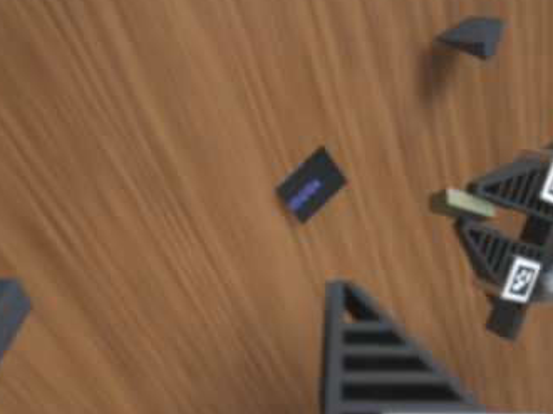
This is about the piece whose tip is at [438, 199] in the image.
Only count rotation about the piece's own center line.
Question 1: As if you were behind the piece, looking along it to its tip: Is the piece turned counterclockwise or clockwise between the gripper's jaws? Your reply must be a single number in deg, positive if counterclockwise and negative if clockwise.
-30
